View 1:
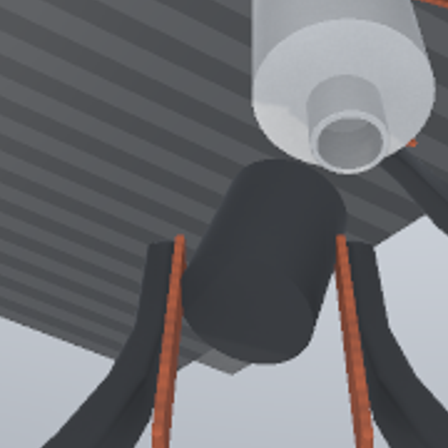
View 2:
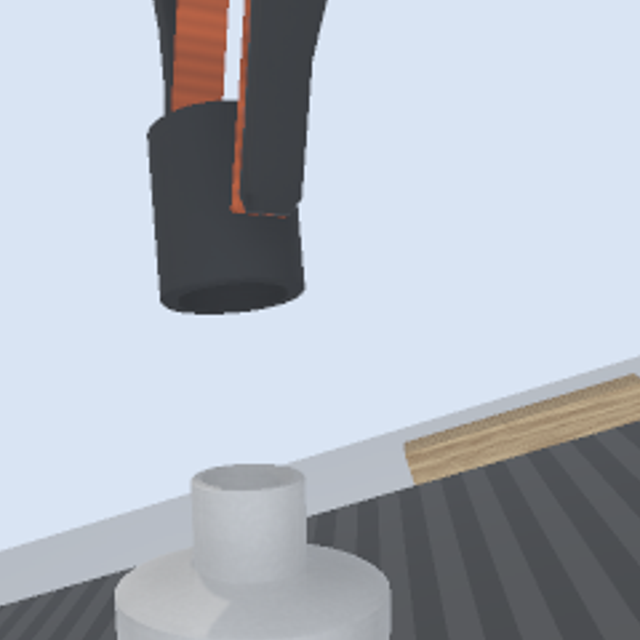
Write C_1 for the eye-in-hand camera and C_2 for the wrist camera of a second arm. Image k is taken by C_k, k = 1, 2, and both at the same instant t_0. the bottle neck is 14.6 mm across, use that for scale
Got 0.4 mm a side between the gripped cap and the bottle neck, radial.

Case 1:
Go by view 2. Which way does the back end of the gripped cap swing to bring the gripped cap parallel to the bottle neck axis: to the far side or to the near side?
near side
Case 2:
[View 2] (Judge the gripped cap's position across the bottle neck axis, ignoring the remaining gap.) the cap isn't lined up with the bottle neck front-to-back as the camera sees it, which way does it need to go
forward, toward the camera
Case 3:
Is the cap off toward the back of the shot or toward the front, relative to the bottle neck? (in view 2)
Toward the back
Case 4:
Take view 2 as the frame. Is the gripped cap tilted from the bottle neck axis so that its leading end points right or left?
right
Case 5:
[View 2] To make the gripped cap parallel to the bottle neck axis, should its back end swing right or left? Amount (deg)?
right, 3 deg
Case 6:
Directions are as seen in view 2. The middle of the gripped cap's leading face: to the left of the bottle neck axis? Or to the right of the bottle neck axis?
left
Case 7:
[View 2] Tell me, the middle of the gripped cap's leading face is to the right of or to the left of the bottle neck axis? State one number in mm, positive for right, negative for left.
-1.2
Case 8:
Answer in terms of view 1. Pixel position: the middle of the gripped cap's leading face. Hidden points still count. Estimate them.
(287, 209)
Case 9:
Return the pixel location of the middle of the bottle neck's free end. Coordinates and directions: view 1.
(349, 143)
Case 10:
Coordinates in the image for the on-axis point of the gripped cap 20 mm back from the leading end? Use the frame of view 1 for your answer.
(250, 295)
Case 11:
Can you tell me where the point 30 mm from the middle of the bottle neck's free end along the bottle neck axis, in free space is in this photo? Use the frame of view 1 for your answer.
(367, 267)
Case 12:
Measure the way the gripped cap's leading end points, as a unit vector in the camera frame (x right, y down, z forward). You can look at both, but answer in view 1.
[0.32, -0.44, 0.84]
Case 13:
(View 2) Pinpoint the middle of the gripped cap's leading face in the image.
(232, 297)
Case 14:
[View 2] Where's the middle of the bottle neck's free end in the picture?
(247, 476)
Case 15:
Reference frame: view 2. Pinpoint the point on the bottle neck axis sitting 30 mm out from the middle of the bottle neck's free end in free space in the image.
(239, 234)
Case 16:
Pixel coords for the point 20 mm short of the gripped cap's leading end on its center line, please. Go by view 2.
(220, 153)
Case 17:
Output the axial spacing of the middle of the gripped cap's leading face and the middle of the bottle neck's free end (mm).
21.7 mm
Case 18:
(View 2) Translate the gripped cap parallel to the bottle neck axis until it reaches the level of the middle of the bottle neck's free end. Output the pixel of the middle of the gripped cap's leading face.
(238, 454)
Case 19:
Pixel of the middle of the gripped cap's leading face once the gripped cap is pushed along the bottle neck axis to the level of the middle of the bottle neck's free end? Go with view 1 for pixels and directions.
(283, 126)
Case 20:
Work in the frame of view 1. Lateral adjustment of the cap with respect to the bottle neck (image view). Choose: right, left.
Right
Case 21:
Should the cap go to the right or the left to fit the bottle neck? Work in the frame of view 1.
It should go to the right.
